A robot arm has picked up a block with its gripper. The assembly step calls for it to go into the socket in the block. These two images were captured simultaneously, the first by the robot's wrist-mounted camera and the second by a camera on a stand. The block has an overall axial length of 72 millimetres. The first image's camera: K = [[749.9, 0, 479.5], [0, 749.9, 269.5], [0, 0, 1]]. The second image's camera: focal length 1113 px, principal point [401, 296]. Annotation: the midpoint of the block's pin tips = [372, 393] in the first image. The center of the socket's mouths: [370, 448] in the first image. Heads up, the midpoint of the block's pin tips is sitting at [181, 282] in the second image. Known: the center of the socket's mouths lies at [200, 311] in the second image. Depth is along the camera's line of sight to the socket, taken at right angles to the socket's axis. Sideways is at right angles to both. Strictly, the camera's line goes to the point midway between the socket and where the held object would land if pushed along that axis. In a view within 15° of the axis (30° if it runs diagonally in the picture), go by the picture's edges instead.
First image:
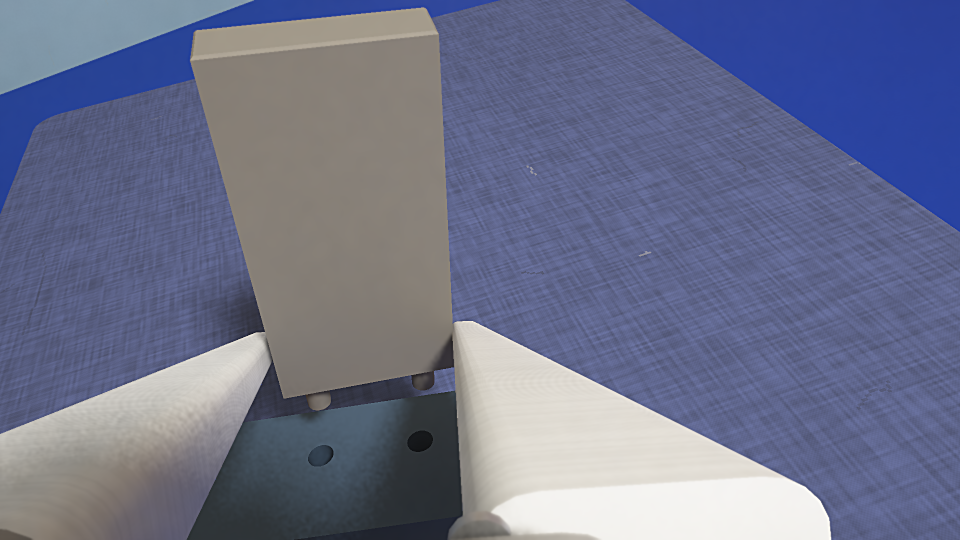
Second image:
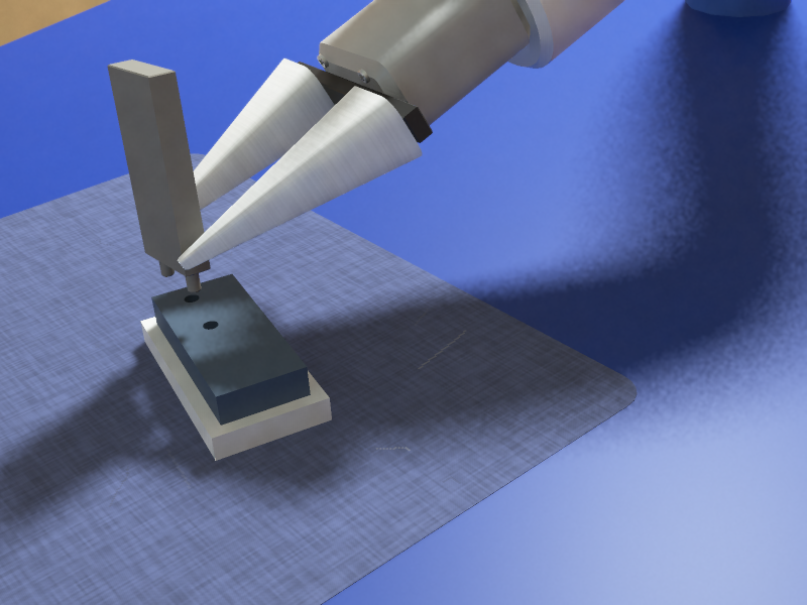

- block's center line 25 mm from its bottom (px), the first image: [357, 297]
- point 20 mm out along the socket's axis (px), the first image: [344, 380]
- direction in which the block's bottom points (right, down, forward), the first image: [0.01, 0.76, 0.65]
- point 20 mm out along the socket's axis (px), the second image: [191, 260]
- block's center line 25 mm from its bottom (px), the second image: [167, 212]
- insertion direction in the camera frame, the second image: [0.06, 0.85, 0.52]
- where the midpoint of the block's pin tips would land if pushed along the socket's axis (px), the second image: [186, 311]
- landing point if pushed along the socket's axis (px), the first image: [385, 429]
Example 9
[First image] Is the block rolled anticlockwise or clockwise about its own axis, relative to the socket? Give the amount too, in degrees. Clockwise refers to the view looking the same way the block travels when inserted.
10° anticlockwise
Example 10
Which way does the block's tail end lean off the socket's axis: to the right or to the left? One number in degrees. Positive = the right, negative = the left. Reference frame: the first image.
+7
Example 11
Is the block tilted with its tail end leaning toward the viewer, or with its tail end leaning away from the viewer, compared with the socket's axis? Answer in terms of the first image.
toward
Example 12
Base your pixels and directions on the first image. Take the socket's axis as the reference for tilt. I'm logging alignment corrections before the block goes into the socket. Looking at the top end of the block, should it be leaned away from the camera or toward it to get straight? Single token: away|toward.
away
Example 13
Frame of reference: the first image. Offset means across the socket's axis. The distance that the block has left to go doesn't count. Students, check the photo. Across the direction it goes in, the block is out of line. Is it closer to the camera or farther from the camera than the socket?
Farther
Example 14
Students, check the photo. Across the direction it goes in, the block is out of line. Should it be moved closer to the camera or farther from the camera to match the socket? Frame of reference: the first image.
Closer
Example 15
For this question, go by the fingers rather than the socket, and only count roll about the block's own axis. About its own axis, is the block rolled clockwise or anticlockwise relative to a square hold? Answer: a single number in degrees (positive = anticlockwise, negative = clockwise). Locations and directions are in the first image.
+10
